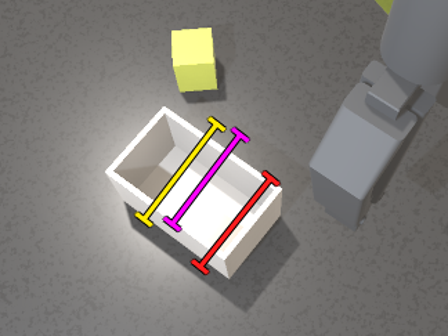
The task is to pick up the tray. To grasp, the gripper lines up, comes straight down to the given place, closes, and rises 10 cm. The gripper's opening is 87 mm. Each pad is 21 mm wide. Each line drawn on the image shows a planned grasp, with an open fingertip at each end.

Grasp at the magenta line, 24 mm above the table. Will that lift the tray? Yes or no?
No
